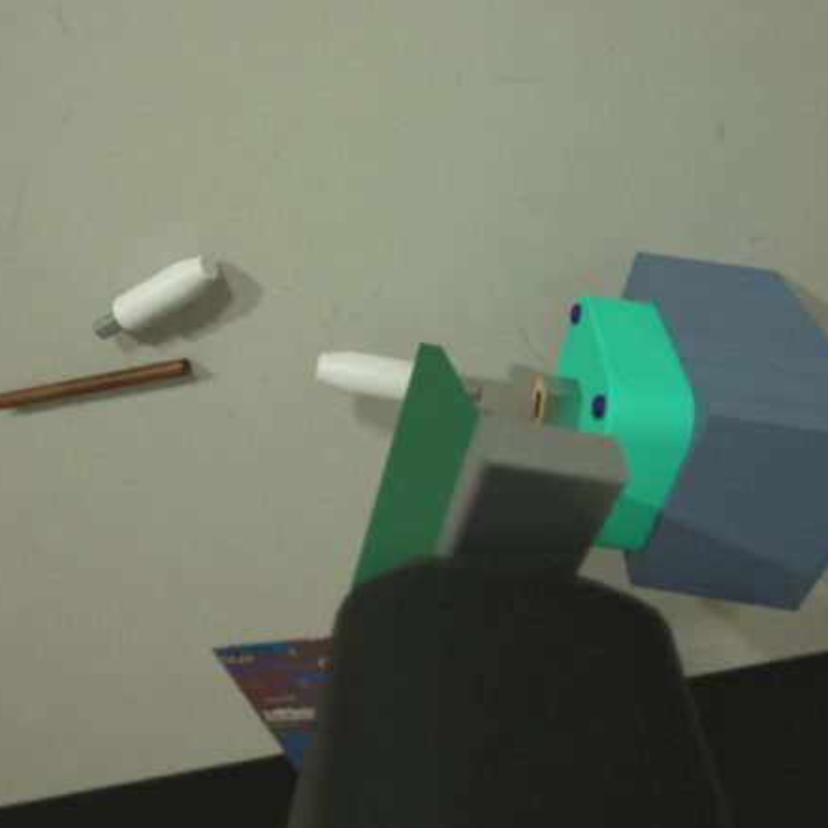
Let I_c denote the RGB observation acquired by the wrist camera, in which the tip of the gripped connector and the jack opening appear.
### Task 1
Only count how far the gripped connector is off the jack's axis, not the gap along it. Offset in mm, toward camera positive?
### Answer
-23.6 mm

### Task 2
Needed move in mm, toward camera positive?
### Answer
23.6 mm

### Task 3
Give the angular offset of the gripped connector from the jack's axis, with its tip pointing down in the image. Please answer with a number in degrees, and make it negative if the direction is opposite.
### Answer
1

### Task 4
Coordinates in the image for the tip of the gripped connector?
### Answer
[479, 393]

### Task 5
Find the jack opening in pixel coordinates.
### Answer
[537, 404]

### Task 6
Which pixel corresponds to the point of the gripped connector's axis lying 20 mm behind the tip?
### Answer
[397, 379]

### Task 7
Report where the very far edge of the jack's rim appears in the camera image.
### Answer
[534, 404]

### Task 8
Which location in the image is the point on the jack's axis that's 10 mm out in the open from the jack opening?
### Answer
[489, 397]

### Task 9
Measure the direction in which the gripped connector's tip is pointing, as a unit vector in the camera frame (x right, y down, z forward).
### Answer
[0.99, 0.17, 0.05]

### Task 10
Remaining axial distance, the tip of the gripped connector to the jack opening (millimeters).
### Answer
9.2 mm

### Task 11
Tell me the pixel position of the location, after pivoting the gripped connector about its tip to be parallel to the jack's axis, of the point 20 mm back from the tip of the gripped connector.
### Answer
[396, 381]

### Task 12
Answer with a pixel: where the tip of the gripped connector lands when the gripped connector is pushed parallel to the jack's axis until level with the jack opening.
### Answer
[517, 399]
